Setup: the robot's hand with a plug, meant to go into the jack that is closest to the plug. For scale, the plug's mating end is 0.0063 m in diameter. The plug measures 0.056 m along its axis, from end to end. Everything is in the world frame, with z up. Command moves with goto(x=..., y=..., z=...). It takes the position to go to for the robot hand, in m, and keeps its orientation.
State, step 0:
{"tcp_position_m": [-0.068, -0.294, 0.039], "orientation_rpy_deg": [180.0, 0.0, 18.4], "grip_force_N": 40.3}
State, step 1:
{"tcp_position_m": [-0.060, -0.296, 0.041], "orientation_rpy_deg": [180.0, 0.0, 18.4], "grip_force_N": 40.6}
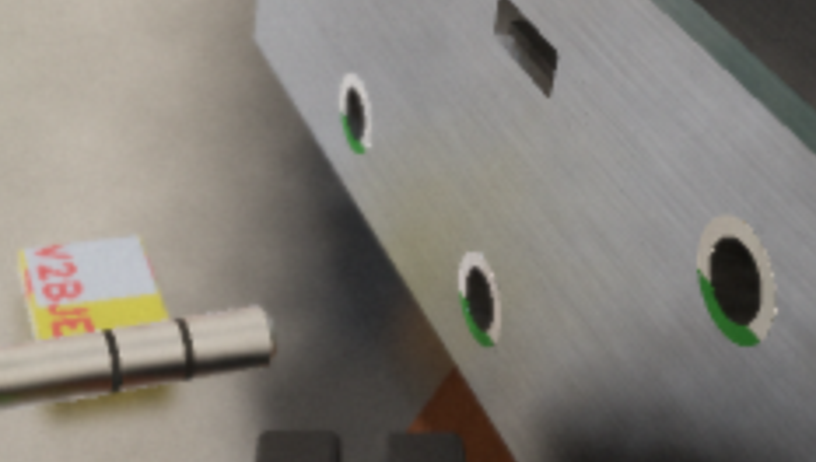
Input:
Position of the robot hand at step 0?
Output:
[-0.068, -0.294, 0.039]
